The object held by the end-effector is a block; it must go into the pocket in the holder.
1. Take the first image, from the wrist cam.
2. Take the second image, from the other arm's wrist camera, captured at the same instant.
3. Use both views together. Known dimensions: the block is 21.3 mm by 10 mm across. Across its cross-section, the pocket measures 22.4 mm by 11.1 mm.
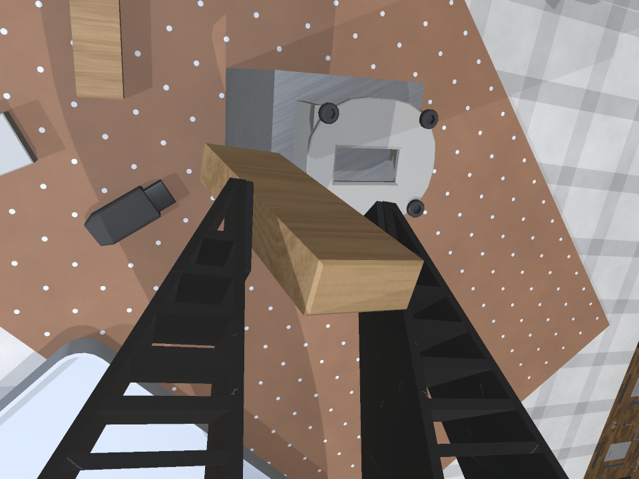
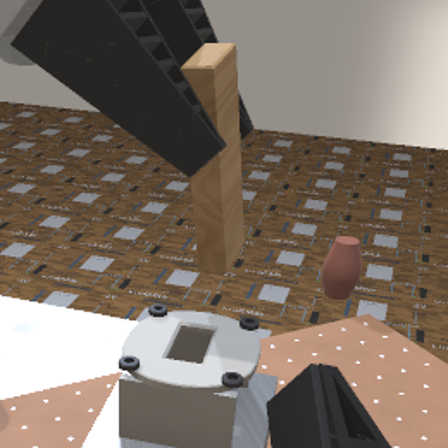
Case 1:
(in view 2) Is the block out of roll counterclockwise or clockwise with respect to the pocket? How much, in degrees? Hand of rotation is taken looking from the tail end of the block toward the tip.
clockwise, 8°
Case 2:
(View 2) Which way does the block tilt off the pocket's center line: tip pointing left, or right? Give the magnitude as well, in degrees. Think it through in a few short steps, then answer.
Tip at (222, 257)
50 mm back along its center line: (212, 113)
If it were straight, that would be at (236, 106)
The difference has a component of 22.9 px left
At about 3.26 px/mm, that's 22.9 / 3.26 = 7.0 mm
Its tail end leans asin(7.0 / 50) = 8° that way, so its tip points right
Answer: right, 8°
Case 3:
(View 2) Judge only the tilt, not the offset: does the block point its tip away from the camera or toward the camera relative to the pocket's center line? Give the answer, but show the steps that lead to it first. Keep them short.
If it were straight, the block would be seen about 67° from end-on
It's seen about 60° from end-on
Its tail end leans 67 - 60 = 7° toward the camera, so its tip points away from the camera
Answer: away
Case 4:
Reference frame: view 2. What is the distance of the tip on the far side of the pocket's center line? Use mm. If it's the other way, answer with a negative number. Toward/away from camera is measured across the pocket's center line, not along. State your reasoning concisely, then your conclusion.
View 2: tip at (222, 257), pocket at (191, 341)
View 1: tip at (239, 165), pocket at (368, 165)
Let g be the gap along the axis, d the offset away from view 2's camera, and s the offset to the right in view 2
s ≈ 7.9 mm
In view 2 it looks 30.1 mm out along the axis: 0.87 g + 0.49 d - 0.01 s = 30.1
In view 1 it looks -32.3 mm out along the axis: 0.45 g - 0.77 d - 0.44 s = -32.3
Solving: g = 10.2 mm, d = 43.4 mm
Answer: 43.4
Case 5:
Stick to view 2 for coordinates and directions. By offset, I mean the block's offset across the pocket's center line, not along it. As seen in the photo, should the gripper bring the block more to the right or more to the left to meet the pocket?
It should bring it more to the left.
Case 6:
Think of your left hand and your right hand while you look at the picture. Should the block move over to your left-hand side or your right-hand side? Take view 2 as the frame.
It should move over to the left-hand side.
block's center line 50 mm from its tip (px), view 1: (322, 244)
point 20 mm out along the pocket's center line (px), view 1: (396, 179)
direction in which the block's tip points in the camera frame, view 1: [-0.45, -0.43, 0.78]
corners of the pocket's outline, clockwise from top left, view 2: (181, 322), (215, 327), (201, 362), (165, 356)
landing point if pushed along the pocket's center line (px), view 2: (219, 284)
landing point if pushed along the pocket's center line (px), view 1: (233, 158)
